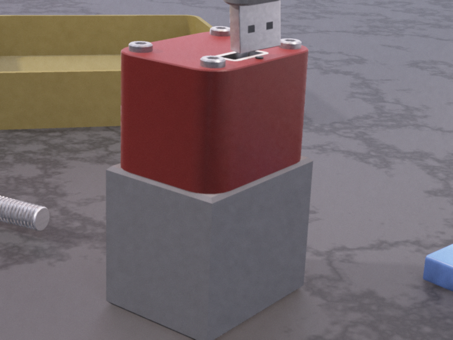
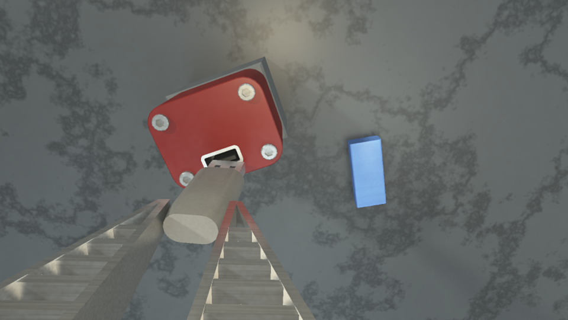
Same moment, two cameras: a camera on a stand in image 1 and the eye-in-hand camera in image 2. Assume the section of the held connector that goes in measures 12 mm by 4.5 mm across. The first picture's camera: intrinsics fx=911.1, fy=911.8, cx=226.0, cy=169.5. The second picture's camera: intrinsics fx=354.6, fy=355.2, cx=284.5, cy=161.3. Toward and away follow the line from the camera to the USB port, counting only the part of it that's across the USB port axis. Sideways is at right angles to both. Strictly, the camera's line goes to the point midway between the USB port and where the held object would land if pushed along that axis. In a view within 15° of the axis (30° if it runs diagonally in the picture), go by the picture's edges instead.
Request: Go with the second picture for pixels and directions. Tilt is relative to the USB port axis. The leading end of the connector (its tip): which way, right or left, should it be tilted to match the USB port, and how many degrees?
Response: Left, 5°

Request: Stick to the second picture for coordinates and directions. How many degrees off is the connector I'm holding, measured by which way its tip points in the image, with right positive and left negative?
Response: 5°

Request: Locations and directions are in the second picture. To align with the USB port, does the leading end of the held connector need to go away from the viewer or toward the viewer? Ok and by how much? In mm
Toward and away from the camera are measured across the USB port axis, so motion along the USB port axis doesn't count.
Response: 1 mm toward

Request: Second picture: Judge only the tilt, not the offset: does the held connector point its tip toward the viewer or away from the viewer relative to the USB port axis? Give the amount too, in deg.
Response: 4° toward

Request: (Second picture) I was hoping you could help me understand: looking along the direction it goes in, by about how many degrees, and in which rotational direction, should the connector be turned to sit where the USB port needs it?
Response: 21° counterclockwise

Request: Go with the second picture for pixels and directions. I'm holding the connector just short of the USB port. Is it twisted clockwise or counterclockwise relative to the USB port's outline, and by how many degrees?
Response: Clockwise, 21 degrees.

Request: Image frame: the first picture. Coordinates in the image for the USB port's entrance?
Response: x=241, y=54

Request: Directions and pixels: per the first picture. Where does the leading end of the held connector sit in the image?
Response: x=255, y=48

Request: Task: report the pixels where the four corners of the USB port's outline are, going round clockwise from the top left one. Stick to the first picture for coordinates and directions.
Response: x=218, y=56, x=248, y=49, x=264, y=53, x=234, y=60

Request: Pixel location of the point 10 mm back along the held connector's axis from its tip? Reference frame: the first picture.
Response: x=255, y=7

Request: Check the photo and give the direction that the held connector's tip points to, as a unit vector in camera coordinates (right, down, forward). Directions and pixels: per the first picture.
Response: [0.03, 0.92, 0.40]

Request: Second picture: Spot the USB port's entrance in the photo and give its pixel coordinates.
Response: x=222, y=159

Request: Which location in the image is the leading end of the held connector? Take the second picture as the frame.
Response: x=228, y=166

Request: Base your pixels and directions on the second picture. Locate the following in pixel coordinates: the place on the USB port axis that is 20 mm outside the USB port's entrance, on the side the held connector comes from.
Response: x=212, y=180

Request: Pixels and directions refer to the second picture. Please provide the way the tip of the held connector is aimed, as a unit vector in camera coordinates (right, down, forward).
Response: [0.09, -0.37, 0.93]

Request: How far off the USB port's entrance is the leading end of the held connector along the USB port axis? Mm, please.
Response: 2 mm

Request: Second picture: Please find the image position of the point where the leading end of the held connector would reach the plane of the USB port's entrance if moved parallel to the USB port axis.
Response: x=229, y=164

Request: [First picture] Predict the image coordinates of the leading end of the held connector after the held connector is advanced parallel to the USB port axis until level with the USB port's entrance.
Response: x=255, y=55
